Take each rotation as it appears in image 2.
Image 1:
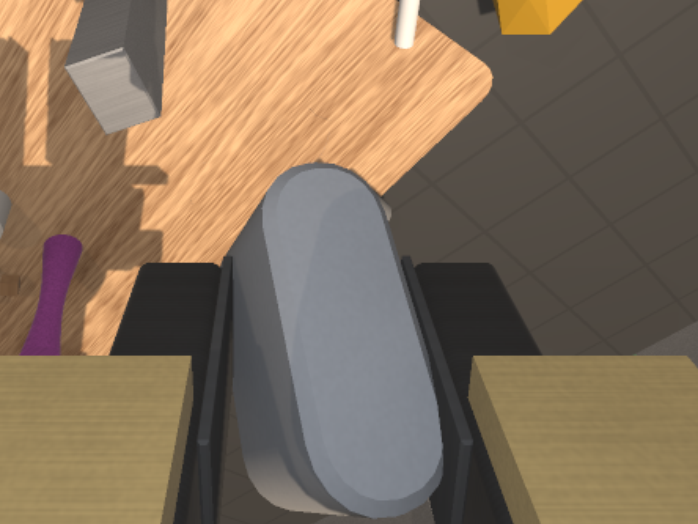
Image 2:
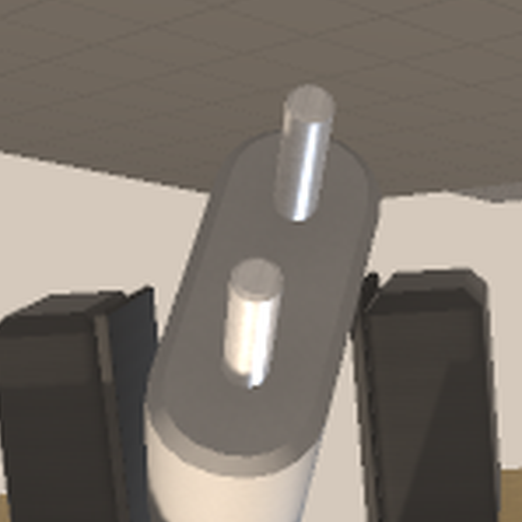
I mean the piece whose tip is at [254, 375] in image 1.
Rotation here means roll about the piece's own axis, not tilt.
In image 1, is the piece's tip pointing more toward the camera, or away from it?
away
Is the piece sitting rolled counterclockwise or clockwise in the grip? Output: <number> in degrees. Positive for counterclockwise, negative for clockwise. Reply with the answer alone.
-12
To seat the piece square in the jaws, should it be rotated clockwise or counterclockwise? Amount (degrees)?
counterclockwise, 12°
